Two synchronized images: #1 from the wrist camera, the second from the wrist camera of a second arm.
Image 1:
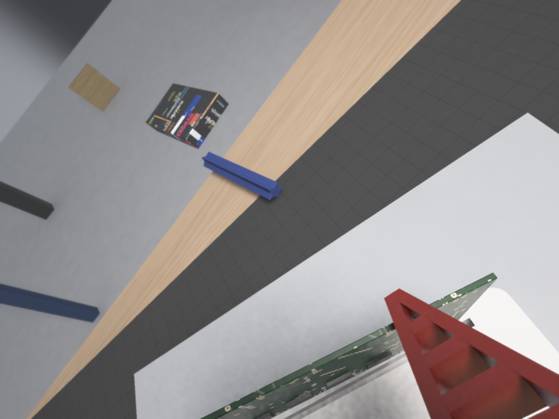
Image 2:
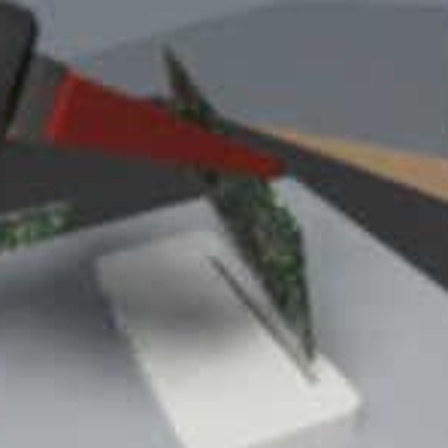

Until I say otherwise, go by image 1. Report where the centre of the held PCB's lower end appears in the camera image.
(333,384)

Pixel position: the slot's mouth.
(359,382)

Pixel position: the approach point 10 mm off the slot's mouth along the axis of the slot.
(349,380)

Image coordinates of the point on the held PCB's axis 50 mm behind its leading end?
(320,362)

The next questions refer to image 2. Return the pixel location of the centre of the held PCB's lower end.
(242,254)

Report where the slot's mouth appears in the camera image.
(255,310)

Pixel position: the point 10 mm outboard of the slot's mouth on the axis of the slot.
(251,282)

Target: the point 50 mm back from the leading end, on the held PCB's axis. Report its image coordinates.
(222,124)

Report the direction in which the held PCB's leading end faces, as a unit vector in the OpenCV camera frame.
[0.07, 0.67, 0.74]

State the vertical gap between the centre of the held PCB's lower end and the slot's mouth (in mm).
18.4 mm

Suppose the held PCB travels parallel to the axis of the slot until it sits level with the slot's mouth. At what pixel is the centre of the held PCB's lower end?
(250,306)

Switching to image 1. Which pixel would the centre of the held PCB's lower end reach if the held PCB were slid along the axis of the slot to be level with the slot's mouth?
(352,387)

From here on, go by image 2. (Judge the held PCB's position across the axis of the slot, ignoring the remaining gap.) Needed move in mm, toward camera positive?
3.1 mm

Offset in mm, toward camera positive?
-3.1 mm

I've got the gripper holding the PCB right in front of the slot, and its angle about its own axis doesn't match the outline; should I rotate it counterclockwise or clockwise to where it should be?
Rotate it 2° clockwise.

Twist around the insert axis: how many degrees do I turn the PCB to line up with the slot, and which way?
2°, clockwise

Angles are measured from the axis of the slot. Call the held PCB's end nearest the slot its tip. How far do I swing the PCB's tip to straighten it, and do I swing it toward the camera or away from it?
21°, toward the camera

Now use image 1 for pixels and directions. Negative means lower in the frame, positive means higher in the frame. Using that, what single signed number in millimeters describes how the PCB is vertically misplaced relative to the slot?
-2.0 mm

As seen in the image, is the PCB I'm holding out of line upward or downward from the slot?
downward
